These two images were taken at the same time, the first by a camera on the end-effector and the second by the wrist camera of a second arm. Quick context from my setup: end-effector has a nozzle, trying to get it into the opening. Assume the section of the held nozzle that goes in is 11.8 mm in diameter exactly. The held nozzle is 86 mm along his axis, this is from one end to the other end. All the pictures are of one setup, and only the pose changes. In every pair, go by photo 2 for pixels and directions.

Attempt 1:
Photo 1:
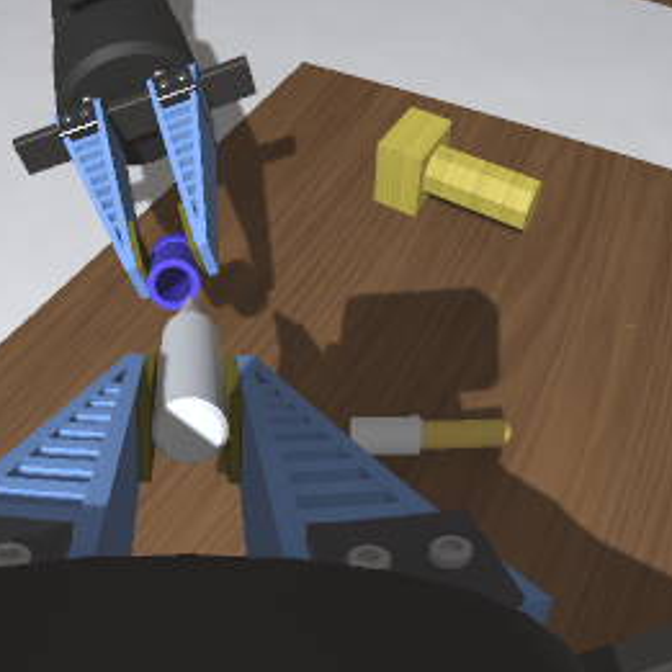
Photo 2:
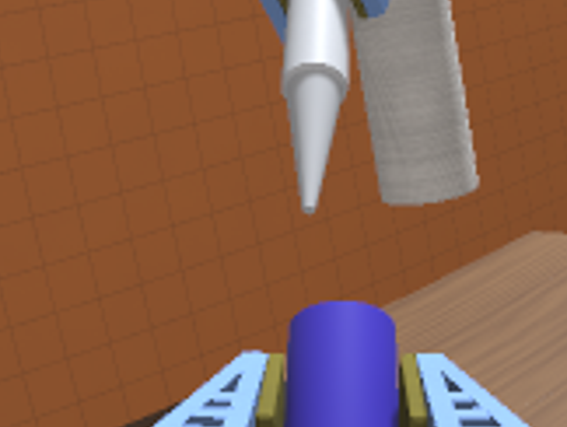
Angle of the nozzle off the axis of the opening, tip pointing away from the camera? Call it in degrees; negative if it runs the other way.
-2

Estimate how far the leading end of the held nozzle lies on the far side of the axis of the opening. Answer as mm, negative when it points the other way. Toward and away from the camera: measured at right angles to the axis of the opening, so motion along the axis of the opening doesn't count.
0.5

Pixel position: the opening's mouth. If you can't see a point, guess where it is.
[342, 330]

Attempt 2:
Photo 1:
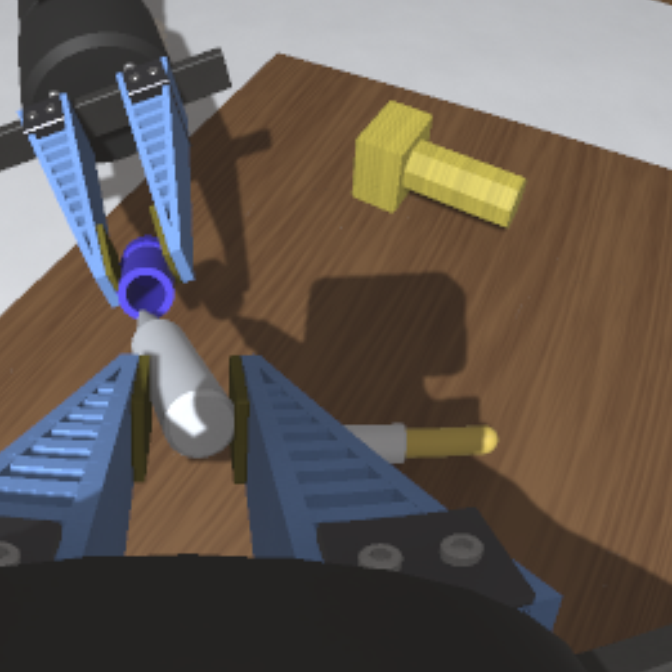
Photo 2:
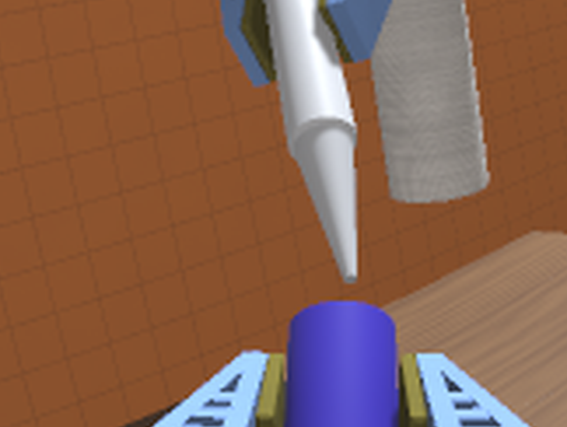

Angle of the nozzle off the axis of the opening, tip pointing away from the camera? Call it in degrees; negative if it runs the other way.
0

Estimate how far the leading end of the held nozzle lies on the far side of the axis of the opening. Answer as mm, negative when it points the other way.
2.3

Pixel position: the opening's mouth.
[342, 330]

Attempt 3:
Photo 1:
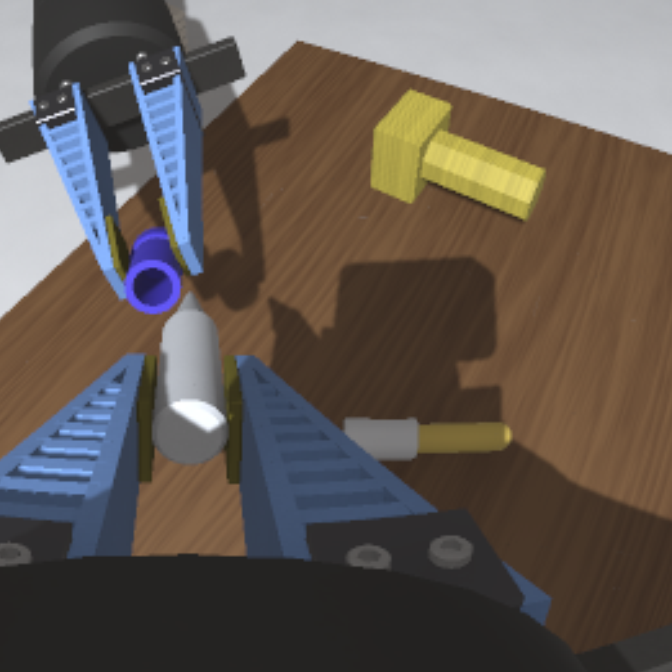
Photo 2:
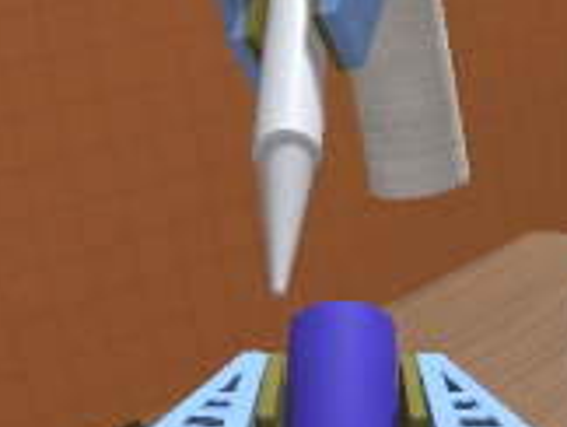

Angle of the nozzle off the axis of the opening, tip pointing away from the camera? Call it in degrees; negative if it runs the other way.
-1

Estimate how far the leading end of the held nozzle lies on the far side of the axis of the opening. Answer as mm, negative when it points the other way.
4.3

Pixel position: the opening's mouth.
[342, 330]

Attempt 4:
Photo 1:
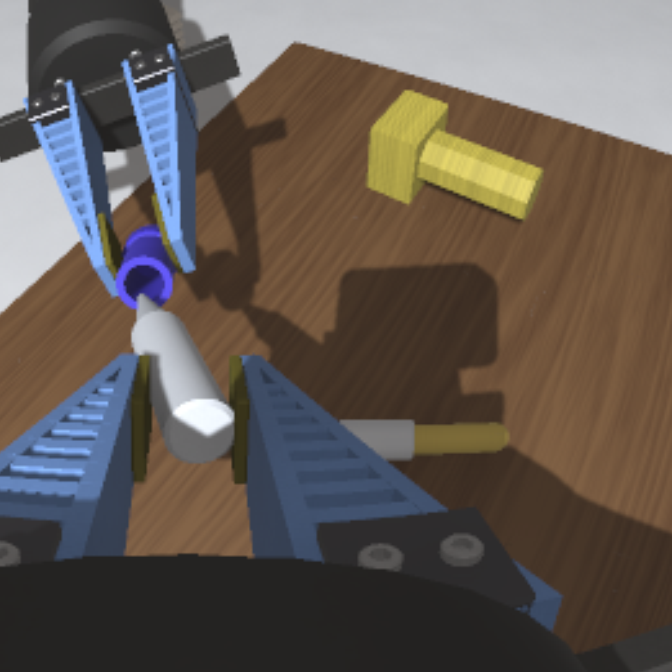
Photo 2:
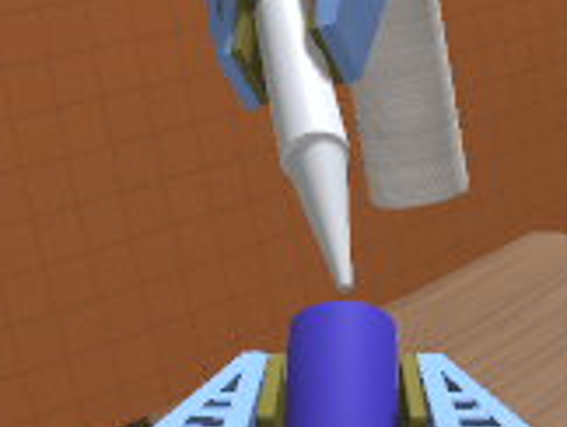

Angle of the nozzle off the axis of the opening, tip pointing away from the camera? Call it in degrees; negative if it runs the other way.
-5

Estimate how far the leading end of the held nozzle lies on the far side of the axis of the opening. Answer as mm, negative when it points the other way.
1.4

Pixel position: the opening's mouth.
[342, 330]
